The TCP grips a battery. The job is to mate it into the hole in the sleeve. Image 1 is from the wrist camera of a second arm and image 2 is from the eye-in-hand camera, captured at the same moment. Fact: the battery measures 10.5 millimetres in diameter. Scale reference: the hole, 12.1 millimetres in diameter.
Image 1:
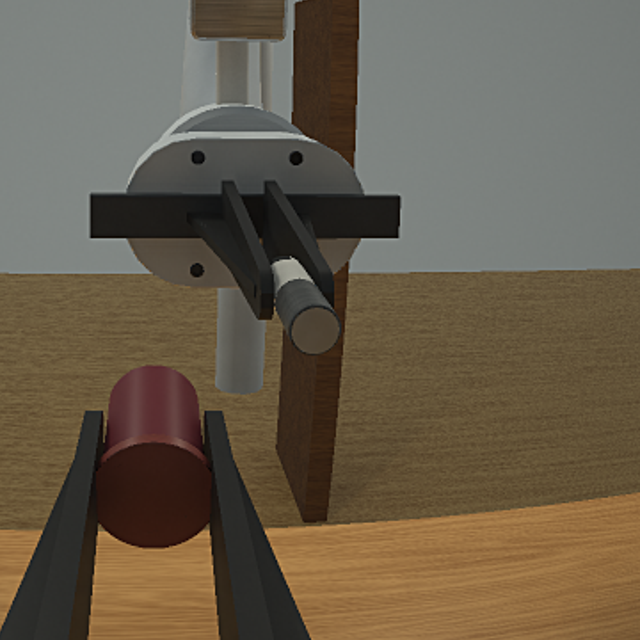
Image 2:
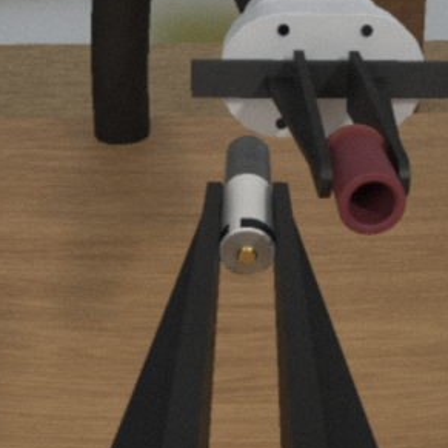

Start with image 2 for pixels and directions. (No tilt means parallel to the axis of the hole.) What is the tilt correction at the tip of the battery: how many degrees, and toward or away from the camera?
3° away from the camera
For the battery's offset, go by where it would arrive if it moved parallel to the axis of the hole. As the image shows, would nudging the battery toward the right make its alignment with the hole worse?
No
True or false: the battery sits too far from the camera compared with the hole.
False
